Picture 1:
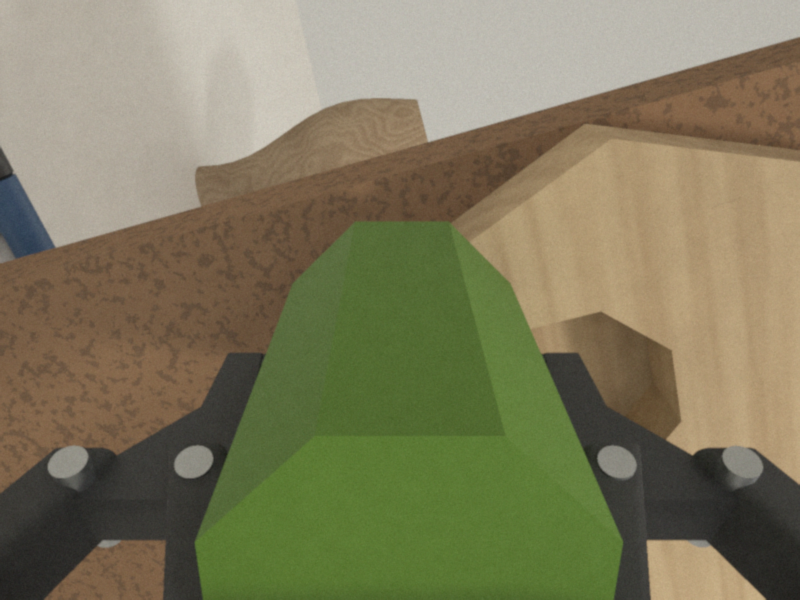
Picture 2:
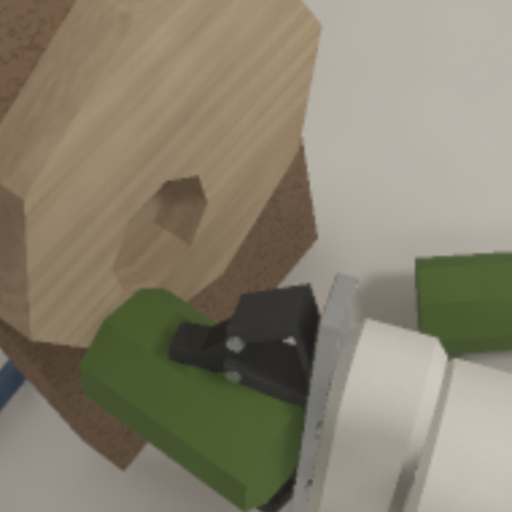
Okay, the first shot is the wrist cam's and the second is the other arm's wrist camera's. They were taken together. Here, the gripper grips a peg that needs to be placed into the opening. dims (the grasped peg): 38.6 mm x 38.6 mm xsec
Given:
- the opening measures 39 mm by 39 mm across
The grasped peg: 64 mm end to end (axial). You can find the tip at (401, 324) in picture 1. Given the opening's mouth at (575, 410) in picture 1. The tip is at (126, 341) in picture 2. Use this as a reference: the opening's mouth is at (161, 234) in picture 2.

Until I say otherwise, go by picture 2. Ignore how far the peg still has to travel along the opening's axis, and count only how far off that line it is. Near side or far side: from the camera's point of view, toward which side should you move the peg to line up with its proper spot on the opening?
Near side

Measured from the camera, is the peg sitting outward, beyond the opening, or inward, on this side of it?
Outward

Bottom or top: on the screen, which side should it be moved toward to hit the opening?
top

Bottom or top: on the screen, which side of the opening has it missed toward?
bottom

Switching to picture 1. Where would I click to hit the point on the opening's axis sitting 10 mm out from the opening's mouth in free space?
(589, 440)

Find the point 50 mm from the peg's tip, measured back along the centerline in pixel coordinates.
(405, 508)

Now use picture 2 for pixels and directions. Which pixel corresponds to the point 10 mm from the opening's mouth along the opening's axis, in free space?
(187, 251)

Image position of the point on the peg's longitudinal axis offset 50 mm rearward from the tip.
(249, 427)

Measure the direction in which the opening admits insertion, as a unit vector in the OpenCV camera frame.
[-0.82, -0.50, 0.28]

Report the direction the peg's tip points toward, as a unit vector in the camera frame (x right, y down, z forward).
[-0.82, -0.50, 0.28]

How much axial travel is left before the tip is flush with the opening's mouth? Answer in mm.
1.1 mm

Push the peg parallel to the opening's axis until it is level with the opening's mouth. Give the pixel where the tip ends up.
(123, 339)

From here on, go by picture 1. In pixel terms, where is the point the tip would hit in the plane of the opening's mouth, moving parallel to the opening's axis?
(401, 321)

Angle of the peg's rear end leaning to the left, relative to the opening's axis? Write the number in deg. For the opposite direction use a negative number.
0
